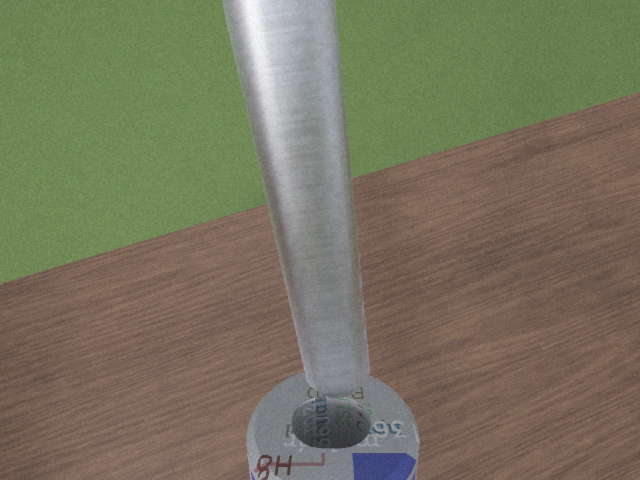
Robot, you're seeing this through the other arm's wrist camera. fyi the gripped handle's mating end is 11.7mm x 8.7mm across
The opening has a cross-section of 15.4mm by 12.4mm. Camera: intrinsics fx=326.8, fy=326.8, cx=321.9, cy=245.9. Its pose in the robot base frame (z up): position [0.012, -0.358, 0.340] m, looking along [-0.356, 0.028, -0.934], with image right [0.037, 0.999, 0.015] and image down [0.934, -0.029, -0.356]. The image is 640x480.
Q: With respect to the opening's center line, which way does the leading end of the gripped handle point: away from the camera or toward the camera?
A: Away
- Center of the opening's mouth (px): x=331, y=420

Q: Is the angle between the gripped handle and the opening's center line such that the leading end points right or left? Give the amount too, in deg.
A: Right, 6.2°

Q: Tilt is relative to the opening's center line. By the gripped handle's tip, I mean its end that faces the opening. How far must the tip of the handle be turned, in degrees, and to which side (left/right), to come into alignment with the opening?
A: 6.2 degrees, left
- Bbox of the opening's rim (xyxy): [291, 396, 370, 448]
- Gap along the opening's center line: 8.3 mm
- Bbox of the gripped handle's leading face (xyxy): [321, 373, 358, 398]

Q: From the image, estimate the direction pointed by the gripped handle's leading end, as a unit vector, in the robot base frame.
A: [0.66, 0.12, -0.74]

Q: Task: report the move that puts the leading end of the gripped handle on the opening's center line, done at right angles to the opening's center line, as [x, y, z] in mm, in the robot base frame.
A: [-0.1, -1.8, -0.2]
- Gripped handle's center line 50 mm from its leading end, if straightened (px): x=338, y=91
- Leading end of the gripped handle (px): x=340, y=385
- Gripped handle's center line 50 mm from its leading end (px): x=293, y=91
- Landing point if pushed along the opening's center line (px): x=340, y=420

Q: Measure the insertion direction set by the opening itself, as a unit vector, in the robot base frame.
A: [0.79, 0.00, -0.62]
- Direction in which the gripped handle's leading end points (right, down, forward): [0.13, 0.88, 0.46]
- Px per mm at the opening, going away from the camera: 4.1

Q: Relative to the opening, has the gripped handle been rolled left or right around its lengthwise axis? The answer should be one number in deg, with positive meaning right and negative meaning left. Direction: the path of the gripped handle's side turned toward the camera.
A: 4.5

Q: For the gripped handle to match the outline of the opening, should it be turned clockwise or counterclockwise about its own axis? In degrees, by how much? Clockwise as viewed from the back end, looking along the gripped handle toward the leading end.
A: Clockwise, 4.5°
